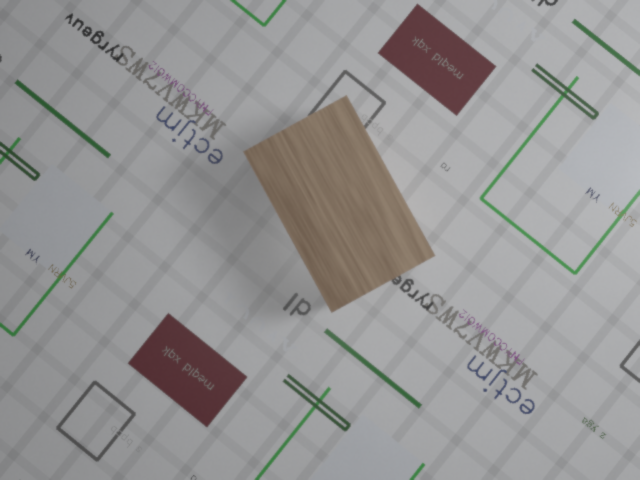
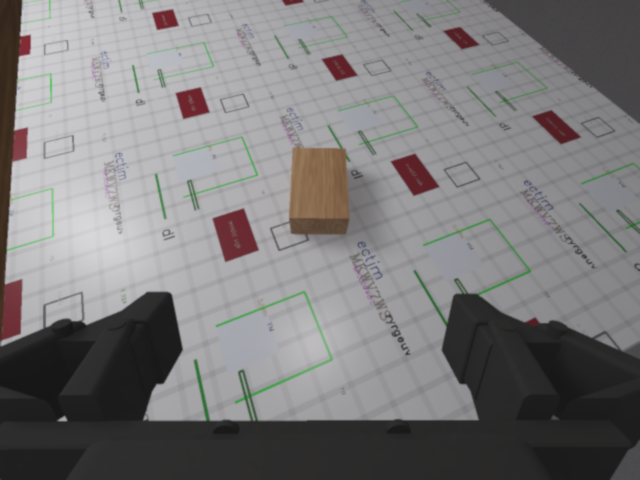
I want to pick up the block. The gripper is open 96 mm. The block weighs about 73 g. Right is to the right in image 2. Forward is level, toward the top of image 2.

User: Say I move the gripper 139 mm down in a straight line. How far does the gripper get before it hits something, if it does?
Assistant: About 132 mm
